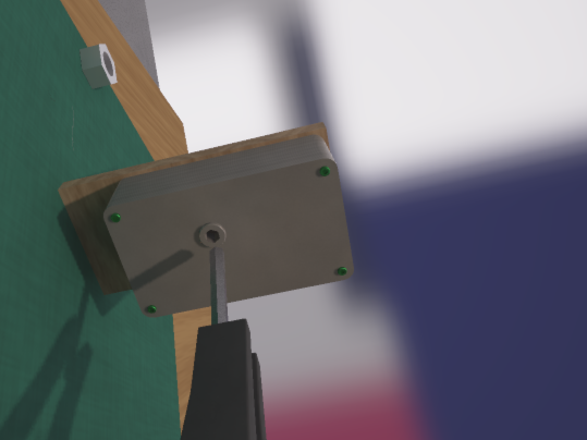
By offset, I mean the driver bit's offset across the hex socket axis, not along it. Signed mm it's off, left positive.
-2.4 mm
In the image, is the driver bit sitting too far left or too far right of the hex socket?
Right
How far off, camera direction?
3.0 mm too far from the camera.
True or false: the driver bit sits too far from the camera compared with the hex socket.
True
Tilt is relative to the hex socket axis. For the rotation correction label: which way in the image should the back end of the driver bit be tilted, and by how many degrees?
Left, 4°
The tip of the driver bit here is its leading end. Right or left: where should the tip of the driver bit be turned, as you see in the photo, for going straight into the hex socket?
right
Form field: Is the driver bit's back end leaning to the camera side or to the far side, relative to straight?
The back end leans 12° to the far side.
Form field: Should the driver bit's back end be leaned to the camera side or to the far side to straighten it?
The back end should be leaned 12° to the camera side.
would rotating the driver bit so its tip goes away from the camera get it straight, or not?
yes
